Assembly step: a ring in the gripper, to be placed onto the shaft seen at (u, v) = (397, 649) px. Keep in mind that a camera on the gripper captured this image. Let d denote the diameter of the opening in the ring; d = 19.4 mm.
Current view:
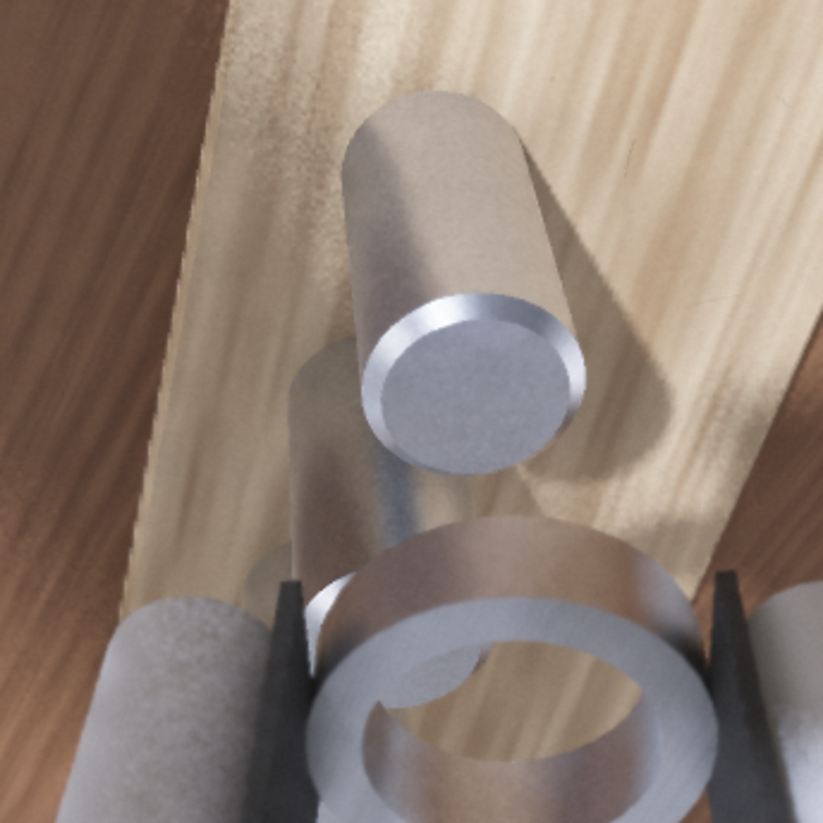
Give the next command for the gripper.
Tilt the ring's back end 6° to the right and 2° further from the camera, pivoting on its leading end. Shift the ring 8.6 mm to the left and 24.1 mm further from the camera. Then guide it straight on.
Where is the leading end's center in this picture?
x=510, y=663
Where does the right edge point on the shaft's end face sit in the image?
x=481, y=637
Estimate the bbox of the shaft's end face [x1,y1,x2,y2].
[311, 586, 480, 708]
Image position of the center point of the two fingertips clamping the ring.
x=510, y=673
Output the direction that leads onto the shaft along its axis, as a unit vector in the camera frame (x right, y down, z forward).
[-0.14, -0.60, 0.79]
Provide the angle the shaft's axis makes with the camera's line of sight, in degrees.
45°
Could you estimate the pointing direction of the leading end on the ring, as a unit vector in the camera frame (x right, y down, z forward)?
[-0.03, -0.58, 0.81]
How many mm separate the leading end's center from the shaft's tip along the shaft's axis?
26.9 mm
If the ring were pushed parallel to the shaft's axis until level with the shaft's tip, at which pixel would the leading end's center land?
x=468, y=426
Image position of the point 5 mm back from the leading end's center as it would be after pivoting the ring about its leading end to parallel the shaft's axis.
x=520, y=718
